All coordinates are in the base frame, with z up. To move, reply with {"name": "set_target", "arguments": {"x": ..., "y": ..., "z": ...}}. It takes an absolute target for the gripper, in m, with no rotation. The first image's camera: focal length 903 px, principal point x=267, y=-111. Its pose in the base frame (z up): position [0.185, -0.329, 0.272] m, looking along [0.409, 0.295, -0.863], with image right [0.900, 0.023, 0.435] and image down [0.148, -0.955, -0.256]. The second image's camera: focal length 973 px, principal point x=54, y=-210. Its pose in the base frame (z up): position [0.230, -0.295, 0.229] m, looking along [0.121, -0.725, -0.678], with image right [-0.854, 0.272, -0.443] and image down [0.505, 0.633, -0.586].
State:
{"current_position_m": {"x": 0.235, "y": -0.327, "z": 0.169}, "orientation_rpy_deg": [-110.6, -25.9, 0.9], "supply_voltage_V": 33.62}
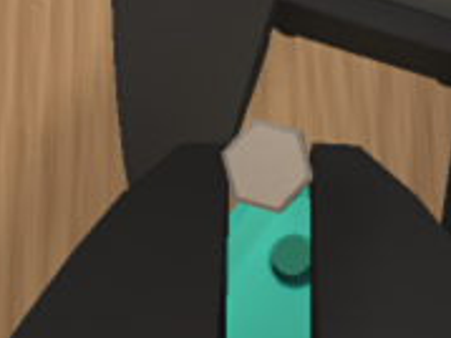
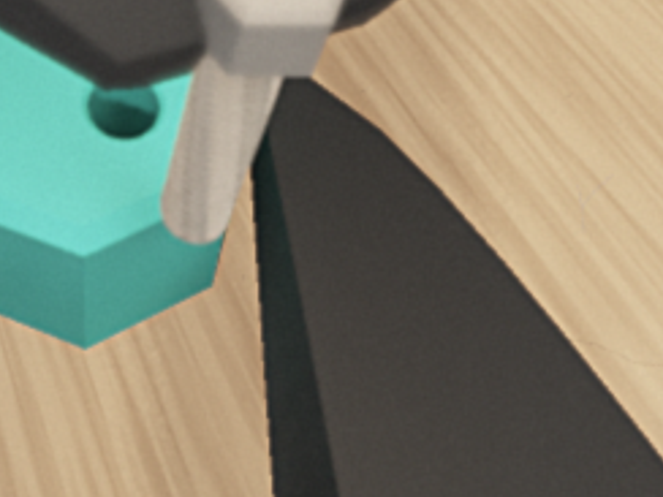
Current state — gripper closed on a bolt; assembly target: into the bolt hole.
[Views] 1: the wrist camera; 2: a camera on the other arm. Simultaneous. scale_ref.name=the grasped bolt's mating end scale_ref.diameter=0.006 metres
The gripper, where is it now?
{"x": 0.235, "y": -0.327, "z": 0.169}

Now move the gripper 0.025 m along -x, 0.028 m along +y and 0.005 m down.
{"name": "set_target", "arguments": {"x": 0.210, "y": -0.299, "z": 0.164}}
